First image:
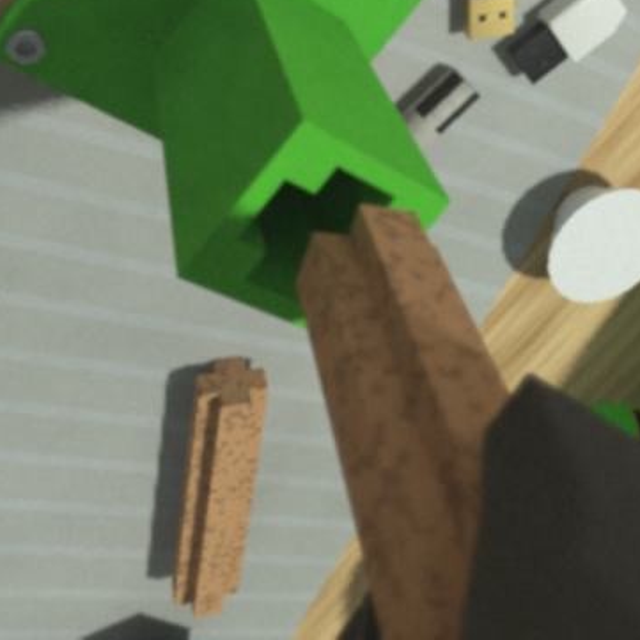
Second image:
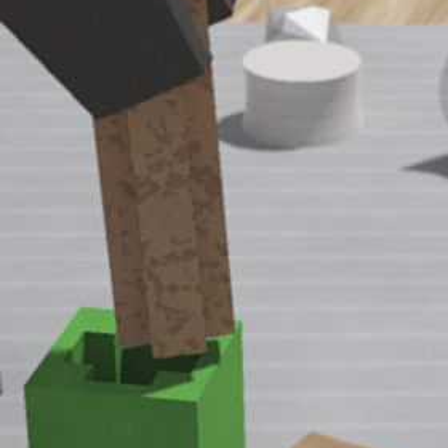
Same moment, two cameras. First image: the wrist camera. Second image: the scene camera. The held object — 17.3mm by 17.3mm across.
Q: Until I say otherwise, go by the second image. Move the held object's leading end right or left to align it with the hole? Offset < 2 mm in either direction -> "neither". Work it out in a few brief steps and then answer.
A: Tip at [175, 332], hole at [136, 351]
Gap along the axis ≈ 3.3 mm
Pushed straight in, it lands at [176, 351]
Its miss has a component of 40.2 px right
Scale that way ≈ 6.74 px/mm
Offset = 40.2 / 6.74 = 6.0 mm
Answer: left

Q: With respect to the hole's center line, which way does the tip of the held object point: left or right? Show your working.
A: Tip at [175, 332]
30 mm back along its center line: [157, 148]
If it were straight, that would be at [167, 150]
The difference has a component of 10.4 px left
At about 7.02 px/mm, that's 10.4 / 7.02 = 1.5 mm
Its back end leans asin(1.5 / 30) = 3° that way, so its tip points right
Answer: right

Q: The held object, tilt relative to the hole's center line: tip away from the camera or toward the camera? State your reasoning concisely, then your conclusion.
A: Tip at [175, 332]
30 mm back along its center line: [157, 148]
If it were straight, that would be at [167, 150]
The difference has a component of 2.7 px away from the camera
At about 2.65 px/mm, that's 2.7 / 2.65 = 1.0 mm
Its back end leans asin(1.0 / 30) = 2° that way, so its tip points toward the camera
Answer: toward

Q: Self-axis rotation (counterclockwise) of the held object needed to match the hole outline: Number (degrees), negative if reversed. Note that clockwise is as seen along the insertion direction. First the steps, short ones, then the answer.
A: Across its tip, its midline runs from [121, 338] to [229, 325]
Matched to the hole, that would run from [123, 330] to [228, 333]
So it's rolled about 21° counterclockwise
Answer: -21

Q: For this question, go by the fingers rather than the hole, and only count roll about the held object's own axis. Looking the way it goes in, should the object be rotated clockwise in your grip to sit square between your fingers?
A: Yes
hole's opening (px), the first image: [321, 238]
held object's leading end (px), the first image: [366, 262]
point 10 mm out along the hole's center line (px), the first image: [338, 287]
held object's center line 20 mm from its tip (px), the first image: [405, 366]
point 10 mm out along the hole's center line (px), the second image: [133, 293]
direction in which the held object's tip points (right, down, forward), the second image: [0.00, 0.92, 0.40]
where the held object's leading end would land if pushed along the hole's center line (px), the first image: [360, 246]
